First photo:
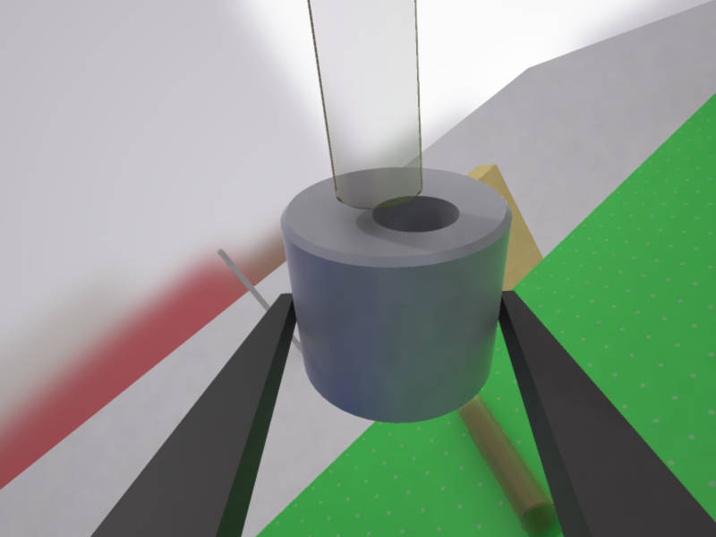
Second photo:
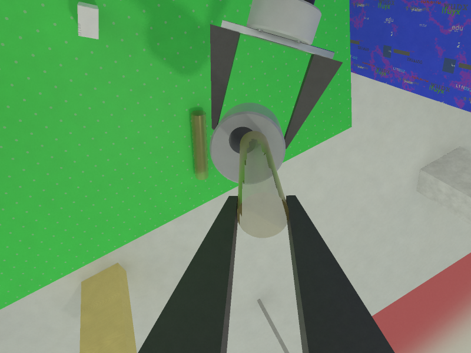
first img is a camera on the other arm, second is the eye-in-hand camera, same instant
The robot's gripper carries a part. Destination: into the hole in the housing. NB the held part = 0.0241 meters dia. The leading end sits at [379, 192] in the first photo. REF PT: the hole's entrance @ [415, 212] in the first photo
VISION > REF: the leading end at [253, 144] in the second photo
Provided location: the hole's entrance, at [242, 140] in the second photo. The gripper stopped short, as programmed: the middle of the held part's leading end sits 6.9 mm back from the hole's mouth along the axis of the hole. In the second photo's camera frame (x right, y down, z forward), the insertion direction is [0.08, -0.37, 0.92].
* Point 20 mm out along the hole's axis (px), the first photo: [416, 142]
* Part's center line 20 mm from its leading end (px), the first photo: [372, 118]
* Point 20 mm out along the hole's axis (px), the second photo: [241, 146]
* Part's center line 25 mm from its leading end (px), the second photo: [255, 153]
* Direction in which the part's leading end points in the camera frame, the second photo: [0.03, -0.37, 0.93]
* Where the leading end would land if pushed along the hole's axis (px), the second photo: [254, 142]
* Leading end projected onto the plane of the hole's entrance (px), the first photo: [379, 215]
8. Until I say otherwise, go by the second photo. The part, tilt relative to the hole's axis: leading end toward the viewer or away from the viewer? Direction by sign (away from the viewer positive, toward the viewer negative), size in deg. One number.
0
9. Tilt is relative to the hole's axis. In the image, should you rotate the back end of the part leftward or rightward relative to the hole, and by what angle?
Leftward, 3°
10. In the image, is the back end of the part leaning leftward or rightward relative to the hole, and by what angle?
Rightward, 3°
